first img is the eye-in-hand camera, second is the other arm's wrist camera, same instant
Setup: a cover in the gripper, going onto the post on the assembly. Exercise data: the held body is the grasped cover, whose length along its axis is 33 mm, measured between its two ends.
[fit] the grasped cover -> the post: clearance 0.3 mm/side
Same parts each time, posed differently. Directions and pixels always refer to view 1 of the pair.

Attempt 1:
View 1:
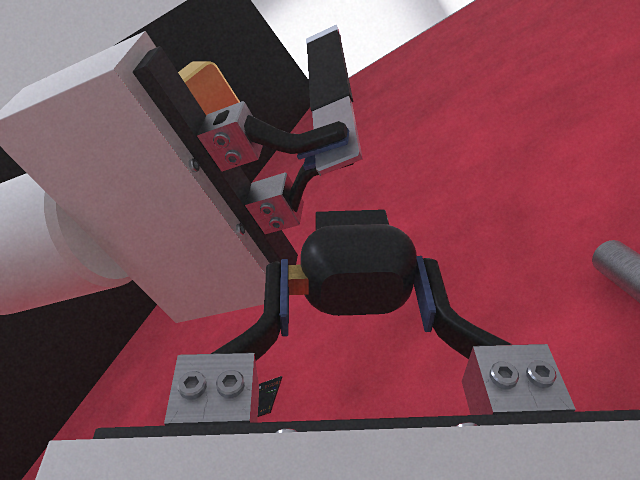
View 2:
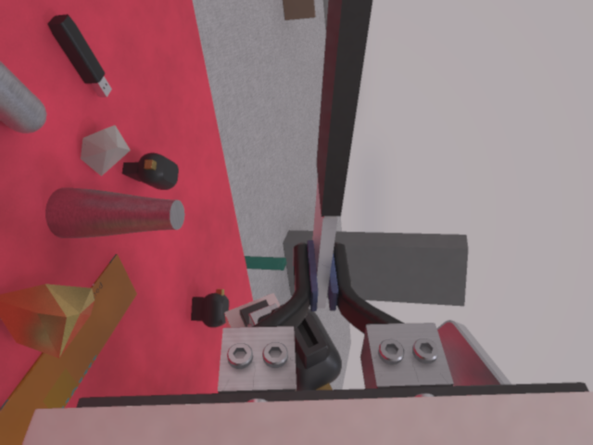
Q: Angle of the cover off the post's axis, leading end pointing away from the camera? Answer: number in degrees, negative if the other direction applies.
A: 3

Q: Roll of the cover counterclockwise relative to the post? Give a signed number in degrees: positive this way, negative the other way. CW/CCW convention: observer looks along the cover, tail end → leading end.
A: -24

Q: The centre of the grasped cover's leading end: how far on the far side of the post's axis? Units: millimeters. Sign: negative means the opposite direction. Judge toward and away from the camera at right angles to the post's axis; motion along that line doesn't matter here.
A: 3.7
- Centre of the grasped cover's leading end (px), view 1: [350, 221]
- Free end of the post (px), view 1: [339, 165]
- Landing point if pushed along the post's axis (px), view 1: [343, 173]

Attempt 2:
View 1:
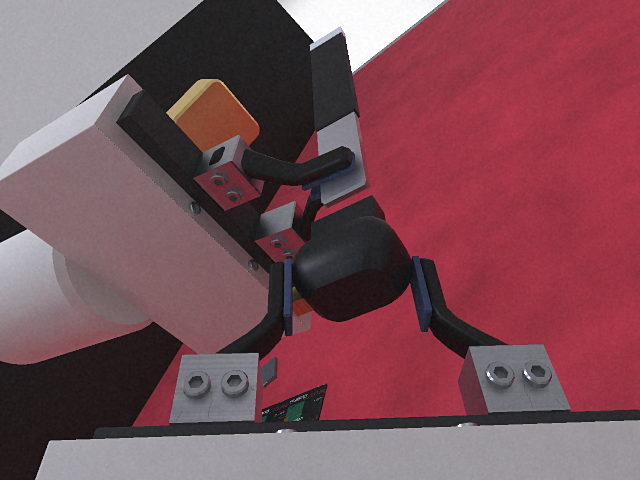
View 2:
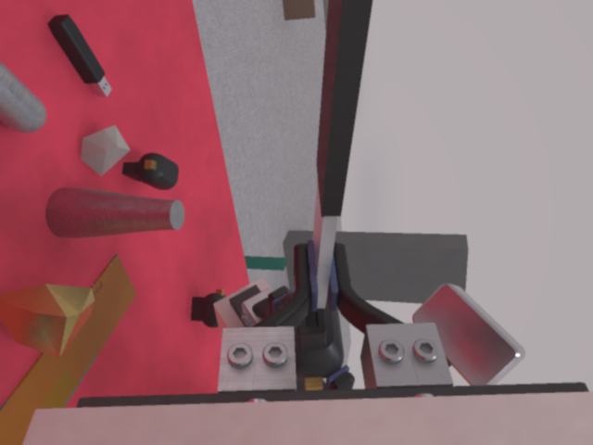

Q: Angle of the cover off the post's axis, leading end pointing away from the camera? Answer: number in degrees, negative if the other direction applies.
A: 2

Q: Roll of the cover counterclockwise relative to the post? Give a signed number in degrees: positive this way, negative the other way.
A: -1

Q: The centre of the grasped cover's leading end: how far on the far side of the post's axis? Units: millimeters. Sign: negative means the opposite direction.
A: 2.4
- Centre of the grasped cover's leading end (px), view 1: [347, 218]
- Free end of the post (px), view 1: [346, 196]
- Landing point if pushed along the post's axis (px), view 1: [345, 202]

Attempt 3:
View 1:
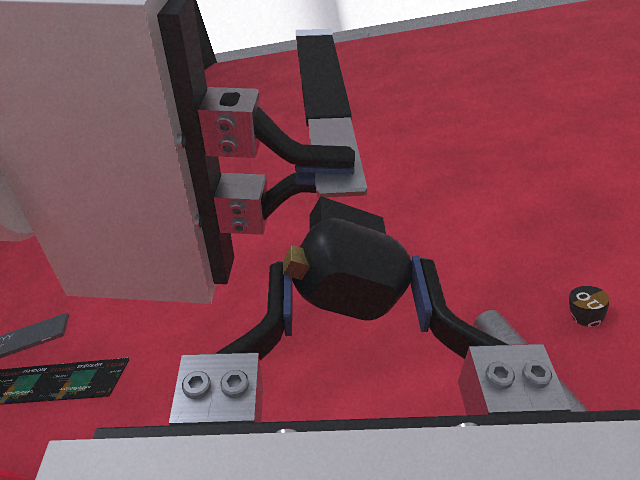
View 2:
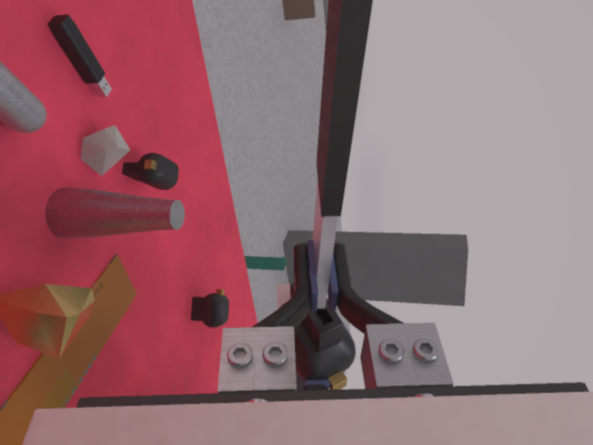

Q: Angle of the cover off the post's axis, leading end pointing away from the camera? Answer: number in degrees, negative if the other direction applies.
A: 2

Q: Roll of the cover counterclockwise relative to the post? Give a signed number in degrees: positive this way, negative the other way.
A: -25

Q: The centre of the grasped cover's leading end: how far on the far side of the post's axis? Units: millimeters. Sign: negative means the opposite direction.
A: 0.0
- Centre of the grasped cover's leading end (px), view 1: [346, 216]
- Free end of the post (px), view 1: [342, 194]
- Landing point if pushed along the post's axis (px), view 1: [342, 194]

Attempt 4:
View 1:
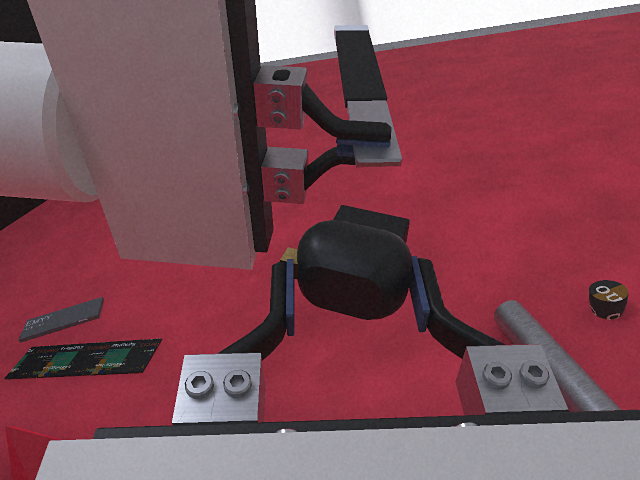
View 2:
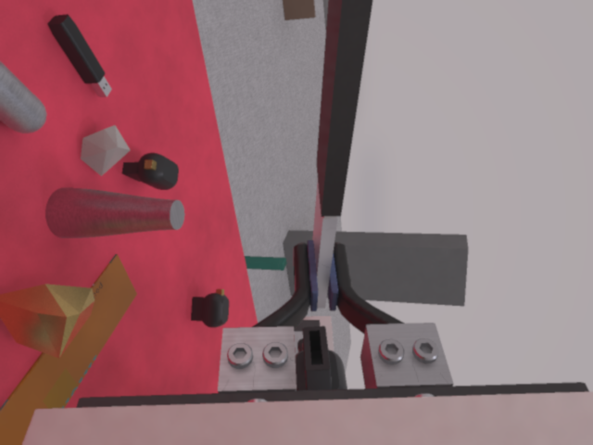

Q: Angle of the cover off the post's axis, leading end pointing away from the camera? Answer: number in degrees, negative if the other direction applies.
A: 9

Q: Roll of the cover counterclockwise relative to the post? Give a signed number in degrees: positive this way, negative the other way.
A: 0

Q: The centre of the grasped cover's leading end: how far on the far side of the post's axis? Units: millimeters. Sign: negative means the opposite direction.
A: -2.0
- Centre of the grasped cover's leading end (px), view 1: [373, 222]
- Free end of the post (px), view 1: [379, 164]
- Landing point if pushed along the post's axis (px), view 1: [363, 162]
